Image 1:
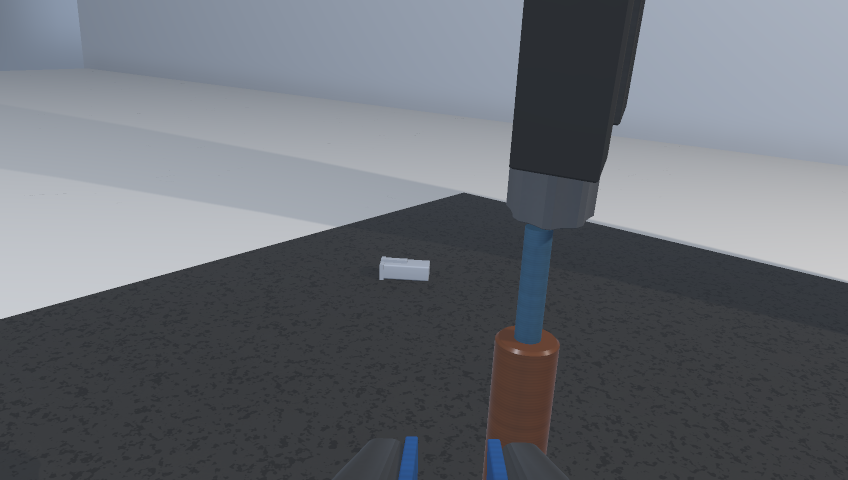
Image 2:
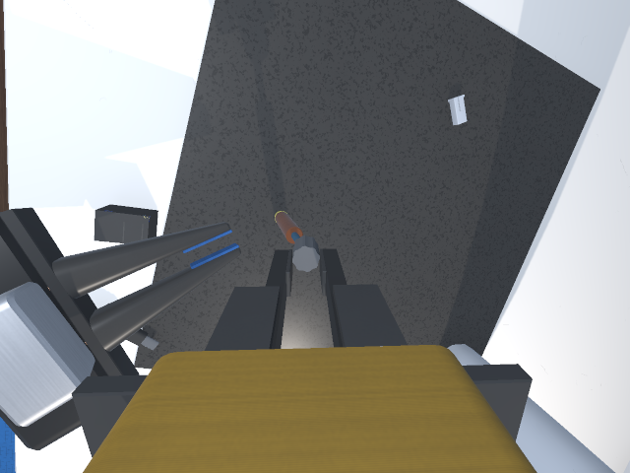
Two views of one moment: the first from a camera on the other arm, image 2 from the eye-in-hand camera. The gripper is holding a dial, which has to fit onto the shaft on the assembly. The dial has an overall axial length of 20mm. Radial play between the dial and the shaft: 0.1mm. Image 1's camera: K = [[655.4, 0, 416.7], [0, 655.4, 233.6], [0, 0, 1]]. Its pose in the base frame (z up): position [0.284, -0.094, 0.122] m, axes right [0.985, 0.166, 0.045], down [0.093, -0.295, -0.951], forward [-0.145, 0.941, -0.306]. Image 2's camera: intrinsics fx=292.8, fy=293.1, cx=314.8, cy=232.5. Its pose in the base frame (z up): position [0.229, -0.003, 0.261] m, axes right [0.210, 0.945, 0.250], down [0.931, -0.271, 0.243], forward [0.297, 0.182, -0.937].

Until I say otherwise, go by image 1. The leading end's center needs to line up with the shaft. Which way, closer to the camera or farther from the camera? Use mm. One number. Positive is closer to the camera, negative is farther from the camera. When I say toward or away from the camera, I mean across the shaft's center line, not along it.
2

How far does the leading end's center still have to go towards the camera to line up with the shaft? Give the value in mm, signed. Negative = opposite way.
2

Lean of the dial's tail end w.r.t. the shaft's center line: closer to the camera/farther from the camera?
closer

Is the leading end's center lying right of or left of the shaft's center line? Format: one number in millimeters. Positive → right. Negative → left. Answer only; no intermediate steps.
1

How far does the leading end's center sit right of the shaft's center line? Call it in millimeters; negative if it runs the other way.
1

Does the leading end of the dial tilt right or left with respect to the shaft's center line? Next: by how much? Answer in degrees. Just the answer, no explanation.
1° left
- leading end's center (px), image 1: [549, 209]
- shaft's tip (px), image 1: [539, 227]
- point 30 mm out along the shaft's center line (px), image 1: [557, 54]
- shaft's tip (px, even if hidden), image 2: [301, 244]
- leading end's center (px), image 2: [305, 246]
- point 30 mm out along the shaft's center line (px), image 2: [312, 260]
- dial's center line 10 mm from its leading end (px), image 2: [305, 252]
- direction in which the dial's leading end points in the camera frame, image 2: [-0.04, -0.30, 0.95]
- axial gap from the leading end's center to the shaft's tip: 3 mm
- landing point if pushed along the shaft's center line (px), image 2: [304, 245]
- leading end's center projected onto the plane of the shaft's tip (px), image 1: [547, 224]

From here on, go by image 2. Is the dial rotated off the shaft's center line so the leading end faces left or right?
right

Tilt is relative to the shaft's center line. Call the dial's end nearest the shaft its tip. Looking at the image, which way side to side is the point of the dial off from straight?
Right

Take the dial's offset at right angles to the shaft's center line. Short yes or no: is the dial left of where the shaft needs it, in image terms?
No

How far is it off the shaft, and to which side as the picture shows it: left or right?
2 mm to the right
